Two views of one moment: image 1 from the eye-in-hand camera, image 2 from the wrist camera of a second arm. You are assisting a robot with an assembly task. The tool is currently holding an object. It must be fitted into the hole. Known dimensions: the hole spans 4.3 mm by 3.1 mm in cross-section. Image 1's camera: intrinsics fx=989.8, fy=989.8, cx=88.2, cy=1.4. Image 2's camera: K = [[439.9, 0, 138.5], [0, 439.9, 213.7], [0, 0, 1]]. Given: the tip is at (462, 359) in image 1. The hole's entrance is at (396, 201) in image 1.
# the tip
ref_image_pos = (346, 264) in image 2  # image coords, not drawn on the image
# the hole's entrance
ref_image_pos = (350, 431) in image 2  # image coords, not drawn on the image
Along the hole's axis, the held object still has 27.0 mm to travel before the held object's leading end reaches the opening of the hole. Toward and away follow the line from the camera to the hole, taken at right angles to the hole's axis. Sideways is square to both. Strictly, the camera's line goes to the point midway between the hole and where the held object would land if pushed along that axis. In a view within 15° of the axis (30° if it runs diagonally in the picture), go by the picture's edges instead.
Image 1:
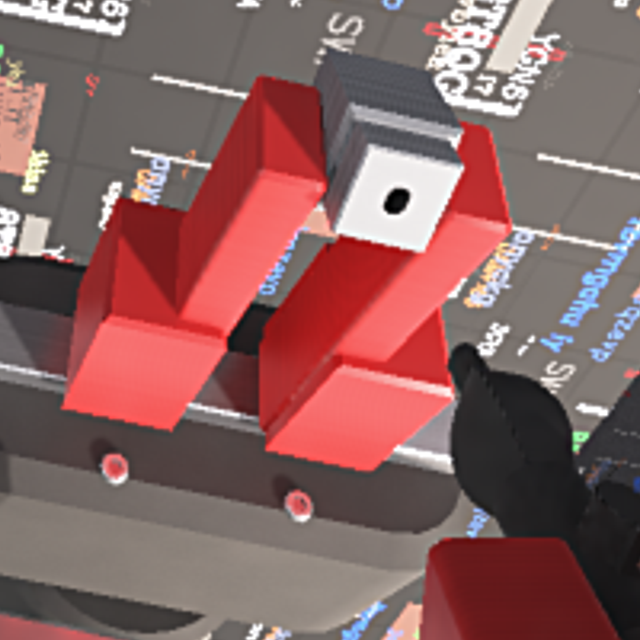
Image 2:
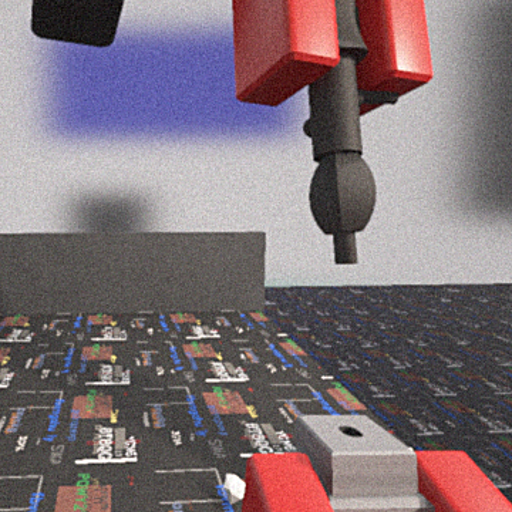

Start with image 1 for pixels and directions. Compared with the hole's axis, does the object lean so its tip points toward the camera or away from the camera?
Away
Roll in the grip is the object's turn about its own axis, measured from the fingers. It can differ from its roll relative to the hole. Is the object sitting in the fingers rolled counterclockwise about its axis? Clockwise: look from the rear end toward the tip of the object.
No
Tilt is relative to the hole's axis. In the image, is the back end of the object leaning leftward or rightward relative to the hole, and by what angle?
Rightward, 5°
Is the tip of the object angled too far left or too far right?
Too far left
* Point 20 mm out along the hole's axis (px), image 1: (442, 311)
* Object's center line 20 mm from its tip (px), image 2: (336, 147)
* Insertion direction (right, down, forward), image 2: [0.00, 1.00, -0.05]
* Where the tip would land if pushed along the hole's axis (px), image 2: (350, 431)
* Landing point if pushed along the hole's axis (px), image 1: (396, 200)
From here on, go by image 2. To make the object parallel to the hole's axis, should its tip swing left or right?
Left
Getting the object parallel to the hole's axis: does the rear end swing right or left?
Right
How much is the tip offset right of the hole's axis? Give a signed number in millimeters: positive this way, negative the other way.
0
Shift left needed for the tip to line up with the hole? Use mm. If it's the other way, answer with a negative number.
0
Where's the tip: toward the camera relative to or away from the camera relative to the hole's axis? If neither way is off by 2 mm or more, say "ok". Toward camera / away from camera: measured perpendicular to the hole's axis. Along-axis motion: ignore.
ok
